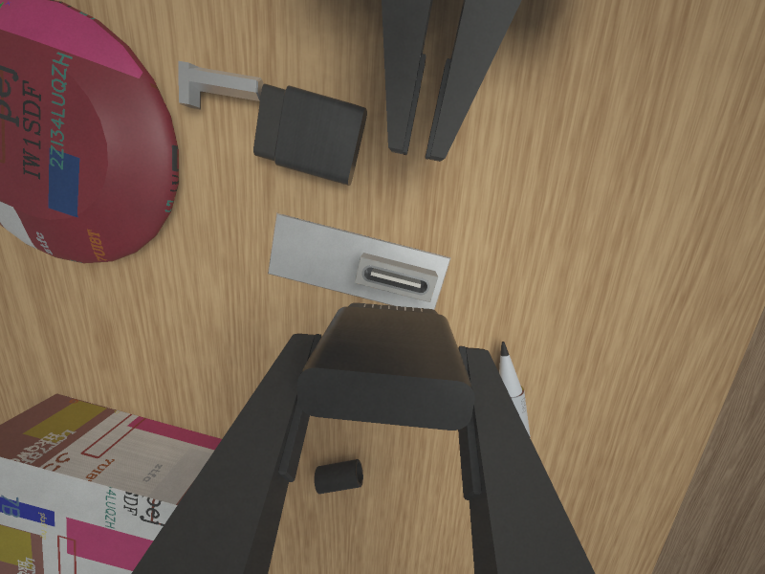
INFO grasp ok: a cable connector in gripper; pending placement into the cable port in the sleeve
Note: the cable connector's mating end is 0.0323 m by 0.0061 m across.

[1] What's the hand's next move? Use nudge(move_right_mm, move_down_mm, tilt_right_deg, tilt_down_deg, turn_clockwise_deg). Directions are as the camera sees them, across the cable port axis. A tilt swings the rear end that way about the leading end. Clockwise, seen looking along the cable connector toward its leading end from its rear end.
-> nudge(0.0, 0.0, 0, 0, 10)
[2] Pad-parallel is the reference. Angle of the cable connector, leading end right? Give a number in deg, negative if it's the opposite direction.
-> +1
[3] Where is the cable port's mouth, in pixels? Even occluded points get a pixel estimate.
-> (395, 280)
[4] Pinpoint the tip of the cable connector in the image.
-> (392, 313)
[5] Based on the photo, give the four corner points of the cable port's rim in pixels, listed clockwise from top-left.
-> (366, 266), (428, 282), (424, 294), (363, 278)
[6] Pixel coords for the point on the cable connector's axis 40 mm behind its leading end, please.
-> (386, 375)
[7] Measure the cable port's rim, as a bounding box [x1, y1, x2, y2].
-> [363, 266, 428, 294]
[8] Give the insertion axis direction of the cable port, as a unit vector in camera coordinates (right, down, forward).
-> [0.07, -0.27, 0.96]
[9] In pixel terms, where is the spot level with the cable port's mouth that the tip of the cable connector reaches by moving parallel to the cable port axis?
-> (395, 280)
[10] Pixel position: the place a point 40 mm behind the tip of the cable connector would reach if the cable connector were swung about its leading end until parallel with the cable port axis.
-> (386, 375)
